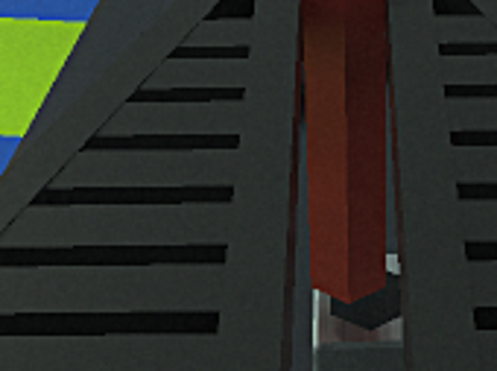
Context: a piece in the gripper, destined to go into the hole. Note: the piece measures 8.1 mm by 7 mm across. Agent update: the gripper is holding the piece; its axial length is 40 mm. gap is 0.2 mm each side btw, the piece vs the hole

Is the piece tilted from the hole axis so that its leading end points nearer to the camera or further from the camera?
further
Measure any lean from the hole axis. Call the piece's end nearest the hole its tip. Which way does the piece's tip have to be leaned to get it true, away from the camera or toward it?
Toward
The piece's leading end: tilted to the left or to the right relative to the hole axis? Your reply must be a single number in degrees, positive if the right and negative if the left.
-1
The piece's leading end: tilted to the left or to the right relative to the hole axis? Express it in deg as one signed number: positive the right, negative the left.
-1
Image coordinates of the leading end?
x=348, y=270
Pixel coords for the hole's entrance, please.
x=369, y=296
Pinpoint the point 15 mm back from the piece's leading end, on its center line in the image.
x=346, y=138
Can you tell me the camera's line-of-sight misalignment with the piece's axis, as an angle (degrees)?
47
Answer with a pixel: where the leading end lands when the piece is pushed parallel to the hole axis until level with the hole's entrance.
x=349, y=291
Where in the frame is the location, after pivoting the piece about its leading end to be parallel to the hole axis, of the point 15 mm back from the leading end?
x=341, y=136
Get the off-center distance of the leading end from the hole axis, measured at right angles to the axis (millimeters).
2.0
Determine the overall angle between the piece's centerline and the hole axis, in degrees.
2
